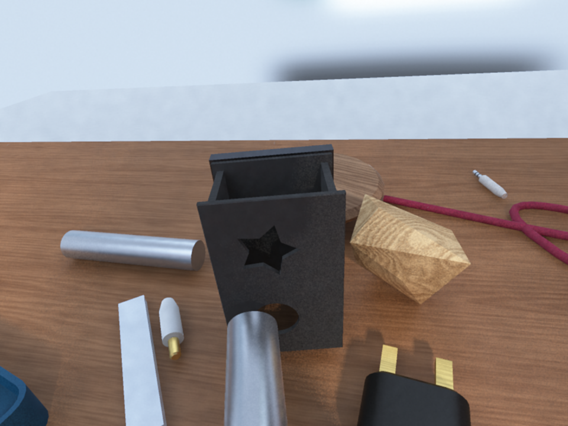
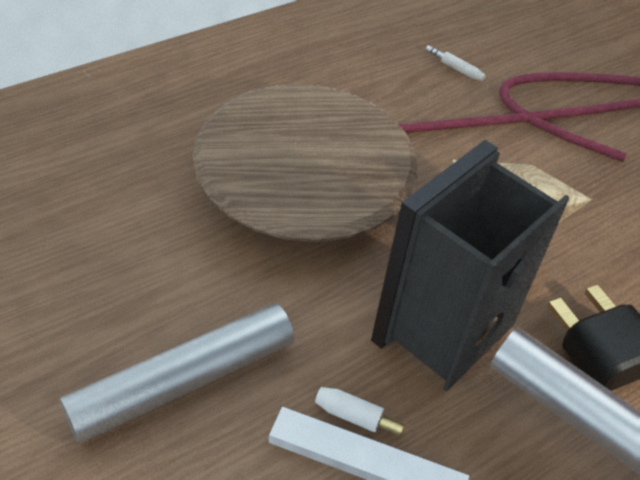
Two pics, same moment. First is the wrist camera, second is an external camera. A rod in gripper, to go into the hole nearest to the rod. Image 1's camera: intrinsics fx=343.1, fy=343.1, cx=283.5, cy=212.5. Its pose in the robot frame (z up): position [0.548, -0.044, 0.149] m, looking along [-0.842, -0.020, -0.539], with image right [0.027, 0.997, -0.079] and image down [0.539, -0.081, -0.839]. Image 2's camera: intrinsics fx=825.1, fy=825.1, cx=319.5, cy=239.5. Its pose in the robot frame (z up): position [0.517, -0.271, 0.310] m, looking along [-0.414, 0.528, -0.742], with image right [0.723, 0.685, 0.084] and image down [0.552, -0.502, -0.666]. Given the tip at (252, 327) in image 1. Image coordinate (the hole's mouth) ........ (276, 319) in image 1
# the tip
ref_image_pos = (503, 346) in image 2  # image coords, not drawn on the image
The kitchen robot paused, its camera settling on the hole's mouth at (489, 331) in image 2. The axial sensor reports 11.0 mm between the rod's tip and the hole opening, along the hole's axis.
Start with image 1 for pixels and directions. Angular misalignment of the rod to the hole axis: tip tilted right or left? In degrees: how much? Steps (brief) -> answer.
Tip at (252, 327)
30 mm back along its center line: (255, 404)
If it were straight, that would be at (247, 402)
The difference has a component of 7.2 px right
At about 3.04 px/mm, that's 7.2 / 3.04 = 2.4 mm
Its tail end leans asin(2.4 / 30) = 5° that way, so its tip points left
Answer: Left, 5 degrees

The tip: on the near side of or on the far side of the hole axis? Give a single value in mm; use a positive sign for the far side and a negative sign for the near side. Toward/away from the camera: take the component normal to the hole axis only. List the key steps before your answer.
Image 1: tip at (252, 327), hole at (276, 319)
Image 2: tip at (503, 346), hole at (489, 331)
Let g be the gap along the axis, d the offset away from image 1's camera, and s the offset to the right in image 1
s ≈ -9.9 mm
In image 1 it looks 2.9 mm out along the axis: 0.76 g + 0.64 d + 0.03 s = 2.9
In image 2 it looks 1.3 mm across the axis (down is positive): 0.7 d - 0.71 s = 1.3
Solving: g = 11.1 mm, d = -8.2 mm
Answer: -8.2

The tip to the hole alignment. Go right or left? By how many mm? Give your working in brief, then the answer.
Tip at (252, 327), hole at (276, 319)
Gap along the axis ≈ 11.0 mm
Pushed straight in, it lands at (253, 306)
Its miss has a component of 22.7 px left
Scale that way ≈ 2.29 px/mm
Offset = 22.7 / 2.29 = 9.9 mm
Answer: Right, 9.9 mm

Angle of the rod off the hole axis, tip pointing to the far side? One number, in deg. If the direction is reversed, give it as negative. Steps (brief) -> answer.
Tip at (252, 327)
30 mm back along its center line: (255, 404)
If it were straight, that would be at (247, 402)
The difference has a component of 2.4 px to the far side
At about 1.65 px/mm, that's 2.4 / 1.65 = 1.5 mm
Its tail end leans asin(1.5 / 30) = 3° that way, so its tip points to the near side
Answer: -3
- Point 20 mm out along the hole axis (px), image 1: (276, 360)
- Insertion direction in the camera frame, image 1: [-0.03, -0.54, 0.84]
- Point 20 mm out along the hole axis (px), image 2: (527, 360)
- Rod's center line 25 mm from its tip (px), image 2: (556, 383)
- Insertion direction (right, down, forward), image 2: [-0.72, -0.55, 0.41]
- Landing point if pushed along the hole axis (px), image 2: (482, 330)
